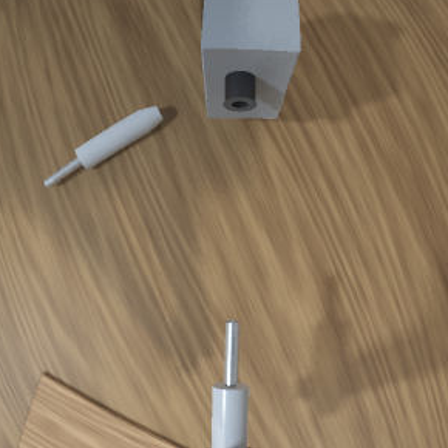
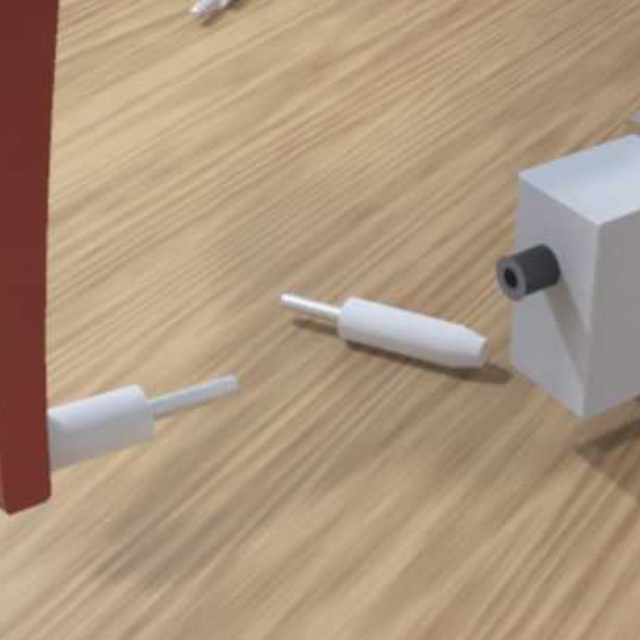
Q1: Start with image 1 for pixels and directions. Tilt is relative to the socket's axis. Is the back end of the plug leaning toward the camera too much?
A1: Yes
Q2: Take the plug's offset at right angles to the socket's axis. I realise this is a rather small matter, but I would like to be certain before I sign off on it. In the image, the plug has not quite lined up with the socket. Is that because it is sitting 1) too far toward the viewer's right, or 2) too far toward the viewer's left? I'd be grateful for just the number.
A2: 2
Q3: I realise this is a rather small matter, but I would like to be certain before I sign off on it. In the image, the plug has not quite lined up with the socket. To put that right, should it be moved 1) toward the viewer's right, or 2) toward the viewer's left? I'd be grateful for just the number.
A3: 1
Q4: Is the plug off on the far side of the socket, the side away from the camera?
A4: Yes
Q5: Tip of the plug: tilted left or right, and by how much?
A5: Right by 3°
